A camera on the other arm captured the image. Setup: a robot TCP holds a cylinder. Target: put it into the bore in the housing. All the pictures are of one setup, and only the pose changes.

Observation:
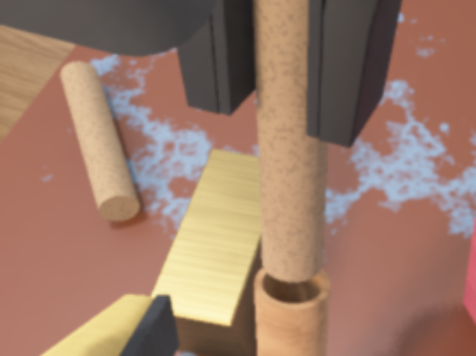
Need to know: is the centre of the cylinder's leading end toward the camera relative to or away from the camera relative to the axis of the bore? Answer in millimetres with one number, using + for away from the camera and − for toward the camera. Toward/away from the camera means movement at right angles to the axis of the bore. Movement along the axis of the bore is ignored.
0.0
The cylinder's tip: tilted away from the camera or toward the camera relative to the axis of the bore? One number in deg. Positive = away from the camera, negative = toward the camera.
0

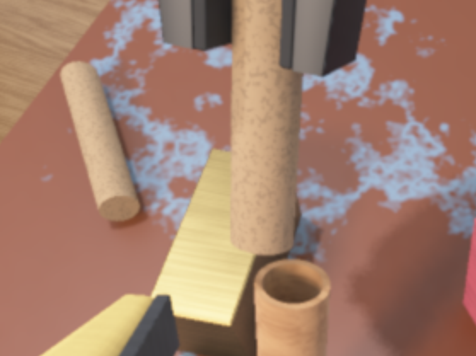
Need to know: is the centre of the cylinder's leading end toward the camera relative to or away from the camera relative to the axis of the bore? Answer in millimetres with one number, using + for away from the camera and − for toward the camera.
1.5
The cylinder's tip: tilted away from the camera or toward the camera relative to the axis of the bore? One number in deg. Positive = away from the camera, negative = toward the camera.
-14

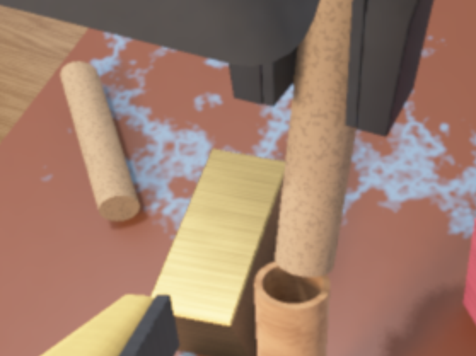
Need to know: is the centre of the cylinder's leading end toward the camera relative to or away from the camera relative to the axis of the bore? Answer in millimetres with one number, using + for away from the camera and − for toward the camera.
2.6
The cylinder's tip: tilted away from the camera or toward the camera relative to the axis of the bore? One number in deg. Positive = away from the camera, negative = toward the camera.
-9

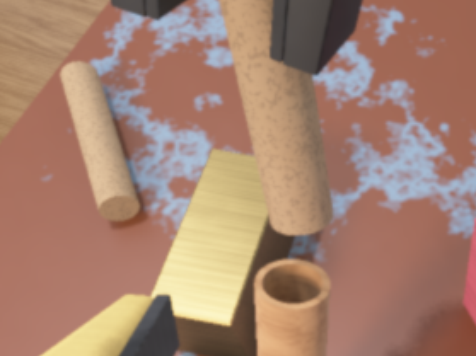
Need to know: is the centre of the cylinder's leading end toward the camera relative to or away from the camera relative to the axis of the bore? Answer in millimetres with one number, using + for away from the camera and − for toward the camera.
-1.0
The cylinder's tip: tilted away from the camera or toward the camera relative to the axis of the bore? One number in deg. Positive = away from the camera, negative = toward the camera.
-3

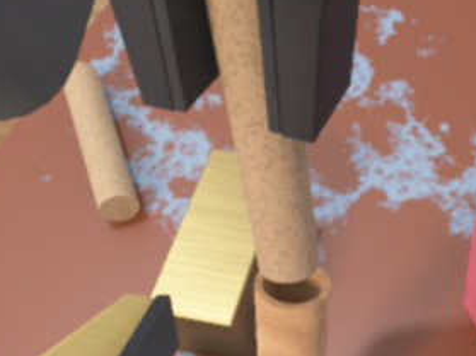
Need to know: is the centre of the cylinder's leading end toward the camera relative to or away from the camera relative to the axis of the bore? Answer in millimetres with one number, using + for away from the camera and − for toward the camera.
-2.1
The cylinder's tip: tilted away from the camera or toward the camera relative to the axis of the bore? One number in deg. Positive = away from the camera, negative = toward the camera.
-3

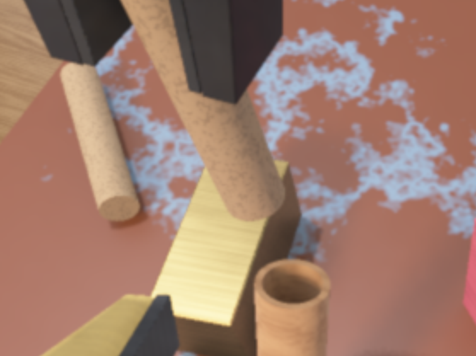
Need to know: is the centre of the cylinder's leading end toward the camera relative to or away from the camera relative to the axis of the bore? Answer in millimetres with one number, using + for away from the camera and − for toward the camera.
9.8
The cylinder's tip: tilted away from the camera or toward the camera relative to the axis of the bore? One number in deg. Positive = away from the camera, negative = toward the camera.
13

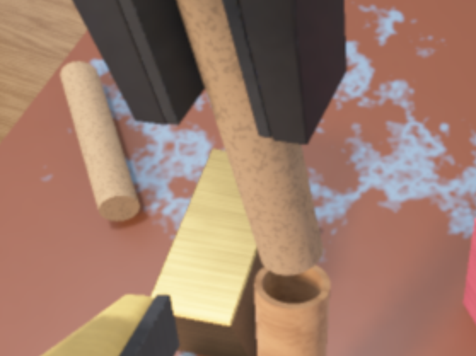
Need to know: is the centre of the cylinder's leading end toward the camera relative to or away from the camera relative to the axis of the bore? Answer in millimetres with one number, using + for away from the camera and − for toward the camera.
-4.3
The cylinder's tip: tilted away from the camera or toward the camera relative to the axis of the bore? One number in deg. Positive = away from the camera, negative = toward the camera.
7

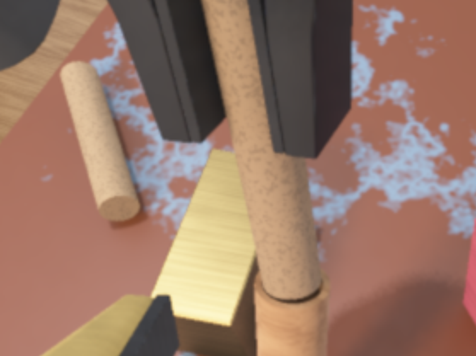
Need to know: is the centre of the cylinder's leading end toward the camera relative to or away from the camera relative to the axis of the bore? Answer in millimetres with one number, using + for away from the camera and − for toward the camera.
-0.2
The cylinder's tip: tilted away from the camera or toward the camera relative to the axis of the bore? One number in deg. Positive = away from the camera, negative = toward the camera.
-3
